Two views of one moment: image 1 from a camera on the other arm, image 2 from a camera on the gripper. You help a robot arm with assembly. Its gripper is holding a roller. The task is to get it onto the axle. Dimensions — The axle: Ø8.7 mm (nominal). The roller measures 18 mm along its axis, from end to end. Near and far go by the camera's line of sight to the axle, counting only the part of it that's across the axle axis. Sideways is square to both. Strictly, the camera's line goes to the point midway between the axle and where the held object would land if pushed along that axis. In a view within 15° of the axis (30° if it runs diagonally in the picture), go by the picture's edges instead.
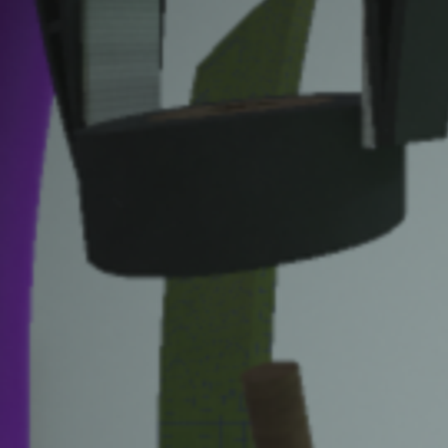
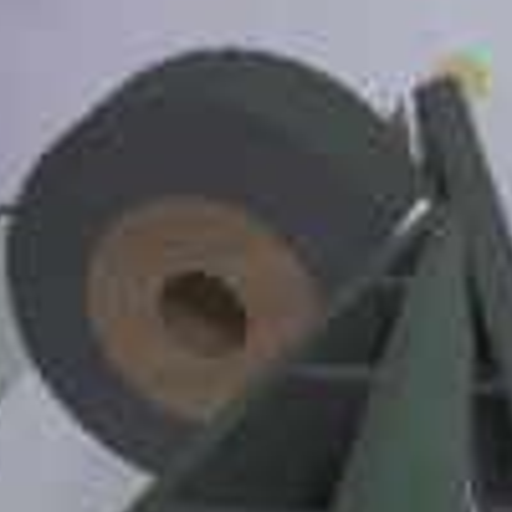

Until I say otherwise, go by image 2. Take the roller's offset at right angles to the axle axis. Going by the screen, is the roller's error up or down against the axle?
The error is up on the screen.
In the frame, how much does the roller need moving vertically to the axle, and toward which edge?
4 mm, toward the bottom edge
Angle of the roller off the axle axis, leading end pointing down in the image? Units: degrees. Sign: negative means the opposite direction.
-3
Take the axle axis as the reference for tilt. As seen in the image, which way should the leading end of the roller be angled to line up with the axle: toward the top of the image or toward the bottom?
bottom
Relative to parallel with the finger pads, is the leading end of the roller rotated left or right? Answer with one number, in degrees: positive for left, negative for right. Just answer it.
+5
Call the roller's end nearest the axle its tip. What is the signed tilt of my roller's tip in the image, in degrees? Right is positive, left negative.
-5°
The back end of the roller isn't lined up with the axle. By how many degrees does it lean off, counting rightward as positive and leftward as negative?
+5°
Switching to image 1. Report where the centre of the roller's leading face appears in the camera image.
(245, 230)
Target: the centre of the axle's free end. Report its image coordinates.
(269, 370)
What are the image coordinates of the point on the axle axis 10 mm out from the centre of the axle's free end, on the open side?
(259, 301)
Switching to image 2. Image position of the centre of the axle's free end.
(339, 215)
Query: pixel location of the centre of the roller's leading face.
(249, 242)
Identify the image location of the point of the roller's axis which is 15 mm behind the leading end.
(209, 304)
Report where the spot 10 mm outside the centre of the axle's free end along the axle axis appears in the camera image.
(313, 245)
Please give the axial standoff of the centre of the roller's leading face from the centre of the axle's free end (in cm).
1.9 cm
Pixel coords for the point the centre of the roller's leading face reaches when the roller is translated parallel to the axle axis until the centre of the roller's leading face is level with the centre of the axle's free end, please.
(305, 185)
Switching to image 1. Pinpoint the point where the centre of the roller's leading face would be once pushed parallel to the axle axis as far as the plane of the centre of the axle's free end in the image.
(263, 360)
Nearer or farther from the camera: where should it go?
nearer
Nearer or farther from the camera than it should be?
farther
